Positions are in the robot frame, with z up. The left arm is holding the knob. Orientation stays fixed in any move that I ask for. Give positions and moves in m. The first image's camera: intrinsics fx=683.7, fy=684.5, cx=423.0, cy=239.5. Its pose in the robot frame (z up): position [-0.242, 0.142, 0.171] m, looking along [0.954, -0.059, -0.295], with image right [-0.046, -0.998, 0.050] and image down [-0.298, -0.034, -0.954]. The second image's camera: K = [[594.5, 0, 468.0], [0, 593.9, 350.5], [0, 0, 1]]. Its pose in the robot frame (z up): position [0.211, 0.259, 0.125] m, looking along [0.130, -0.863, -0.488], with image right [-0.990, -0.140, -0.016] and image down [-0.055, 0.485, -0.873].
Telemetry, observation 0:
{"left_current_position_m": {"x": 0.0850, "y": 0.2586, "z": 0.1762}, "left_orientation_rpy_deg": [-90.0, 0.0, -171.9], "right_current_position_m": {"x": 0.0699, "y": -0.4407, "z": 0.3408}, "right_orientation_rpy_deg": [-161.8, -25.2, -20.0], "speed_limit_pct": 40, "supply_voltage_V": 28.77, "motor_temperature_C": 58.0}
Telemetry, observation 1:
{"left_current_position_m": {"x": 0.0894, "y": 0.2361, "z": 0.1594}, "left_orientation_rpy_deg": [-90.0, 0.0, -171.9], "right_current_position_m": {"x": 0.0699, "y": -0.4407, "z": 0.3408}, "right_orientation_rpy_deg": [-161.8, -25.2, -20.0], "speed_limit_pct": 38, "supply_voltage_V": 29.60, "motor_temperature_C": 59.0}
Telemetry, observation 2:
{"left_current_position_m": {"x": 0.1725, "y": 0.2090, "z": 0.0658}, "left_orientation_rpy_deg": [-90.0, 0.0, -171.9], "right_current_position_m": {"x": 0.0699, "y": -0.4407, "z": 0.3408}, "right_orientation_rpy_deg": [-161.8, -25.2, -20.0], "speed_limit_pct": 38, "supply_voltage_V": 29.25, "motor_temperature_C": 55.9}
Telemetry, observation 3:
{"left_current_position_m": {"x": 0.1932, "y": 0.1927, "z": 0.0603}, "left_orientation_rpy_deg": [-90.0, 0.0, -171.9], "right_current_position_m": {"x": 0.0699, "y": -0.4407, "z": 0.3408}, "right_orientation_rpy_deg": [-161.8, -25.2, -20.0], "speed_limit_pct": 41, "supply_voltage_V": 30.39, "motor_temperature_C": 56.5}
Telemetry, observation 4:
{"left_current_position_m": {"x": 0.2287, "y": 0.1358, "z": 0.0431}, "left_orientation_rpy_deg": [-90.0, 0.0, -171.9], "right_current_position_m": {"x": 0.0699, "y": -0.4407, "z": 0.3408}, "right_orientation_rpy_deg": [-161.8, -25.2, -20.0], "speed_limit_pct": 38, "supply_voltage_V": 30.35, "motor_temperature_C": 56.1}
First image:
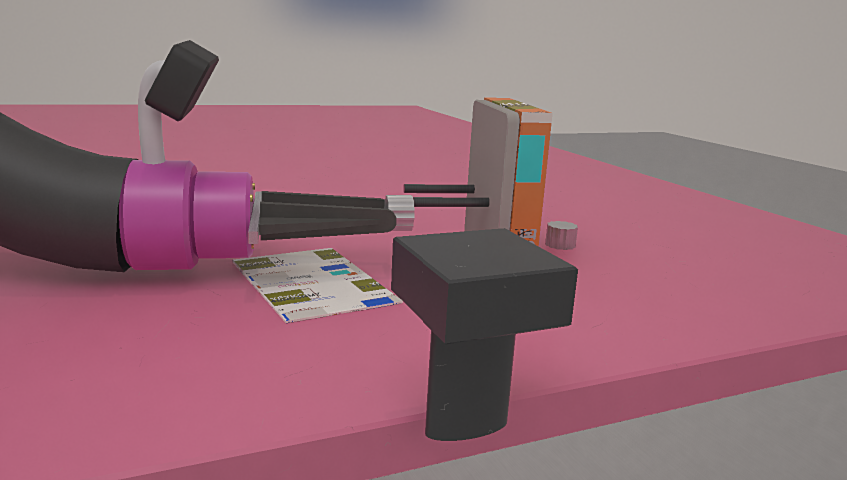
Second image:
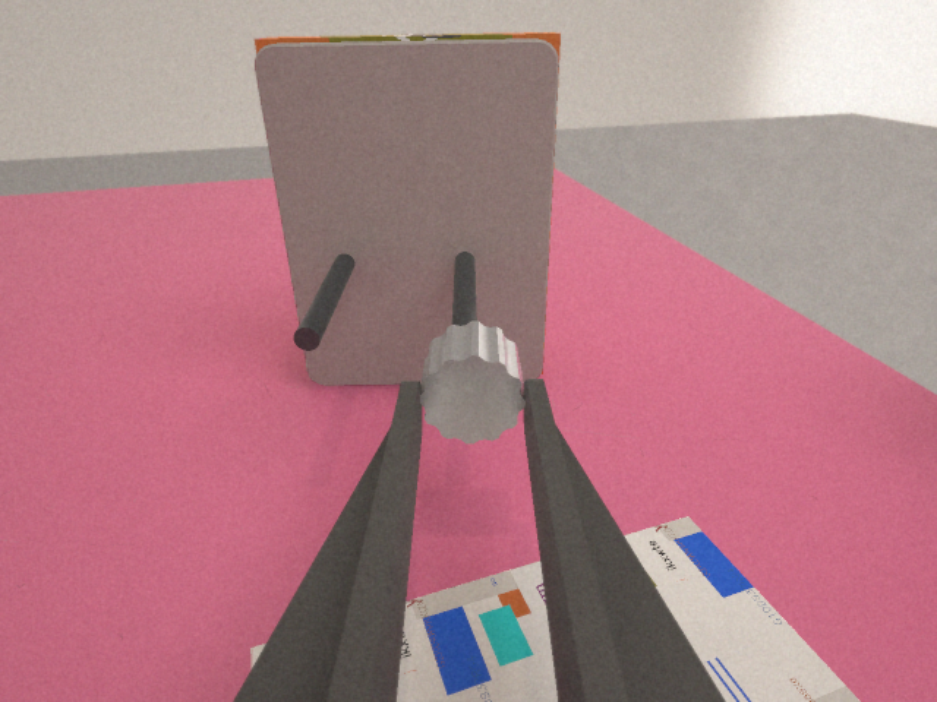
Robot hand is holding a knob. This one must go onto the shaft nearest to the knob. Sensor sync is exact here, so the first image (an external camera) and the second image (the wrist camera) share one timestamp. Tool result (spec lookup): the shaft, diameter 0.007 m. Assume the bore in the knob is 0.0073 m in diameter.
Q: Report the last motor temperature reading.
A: 56.1 C
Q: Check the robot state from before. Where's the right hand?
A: {"x": 0.0699, "y": -0.4407, "z": 0.3408}
